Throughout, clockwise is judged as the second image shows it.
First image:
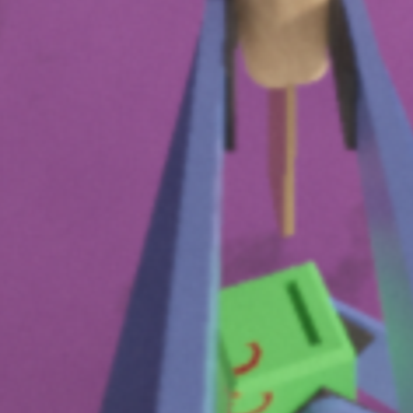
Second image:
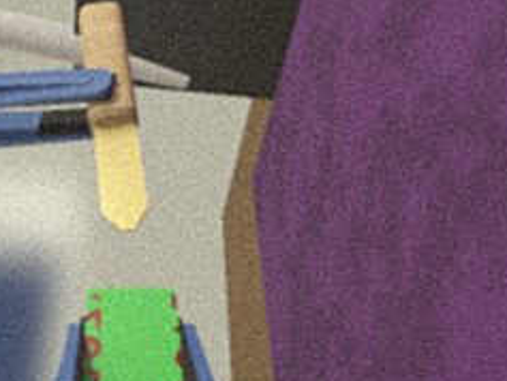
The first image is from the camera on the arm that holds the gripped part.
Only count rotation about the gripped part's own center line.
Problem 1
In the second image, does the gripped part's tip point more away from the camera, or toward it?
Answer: toward
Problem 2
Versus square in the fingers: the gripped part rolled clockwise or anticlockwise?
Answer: clockwise
